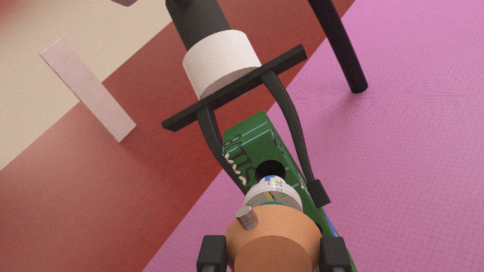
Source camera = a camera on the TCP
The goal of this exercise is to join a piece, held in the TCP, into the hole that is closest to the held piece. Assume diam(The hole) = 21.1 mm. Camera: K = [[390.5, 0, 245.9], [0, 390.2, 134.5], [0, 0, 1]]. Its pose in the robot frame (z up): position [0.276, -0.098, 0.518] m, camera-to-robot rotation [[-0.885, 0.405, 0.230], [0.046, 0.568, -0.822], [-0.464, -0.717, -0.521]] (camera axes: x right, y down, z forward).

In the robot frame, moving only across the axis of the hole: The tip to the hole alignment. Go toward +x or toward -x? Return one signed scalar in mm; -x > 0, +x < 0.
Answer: -1

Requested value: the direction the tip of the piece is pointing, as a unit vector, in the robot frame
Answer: [0.02, -0.96, -0.27]

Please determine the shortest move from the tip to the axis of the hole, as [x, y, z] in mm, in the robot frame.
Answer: [0.6, 0.8, -4.2]

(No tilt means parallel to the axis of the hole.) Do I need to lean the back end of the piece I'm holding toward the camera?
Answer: No.

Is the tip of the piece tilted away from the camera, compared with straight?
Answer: Yes

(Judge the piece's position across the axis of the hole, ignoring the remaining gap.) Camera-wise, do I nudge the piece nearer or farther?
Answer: farther

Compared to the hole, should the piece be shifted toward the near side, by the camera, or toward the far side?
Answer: Toward the far side, 4 mm.

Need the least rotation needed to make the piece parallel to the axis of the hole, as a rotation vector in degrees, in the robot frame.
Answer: [-5, -1, 4]

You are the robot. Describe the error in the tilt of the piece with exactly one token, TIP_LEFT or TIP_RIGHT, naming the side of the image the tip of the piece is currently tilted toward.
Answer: TIP_RIGHT
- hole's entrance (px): (270, 173)
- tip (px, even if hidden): (272, 188)
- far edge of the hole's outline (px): (272, 186)
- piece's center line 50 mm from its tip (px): (272, 234)
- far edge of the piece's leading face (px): (274, 200)
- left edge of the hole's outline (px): (255, 176)
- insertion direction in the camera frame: [-0.04, -0.39, 0.92]
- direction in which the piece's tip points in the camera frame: [0.06, -0.35, 0.94]
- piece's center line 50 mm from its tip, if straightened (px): (282, 238)
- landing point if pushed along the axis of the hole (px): (268, 168)
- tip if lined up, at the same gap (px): (274, 193)
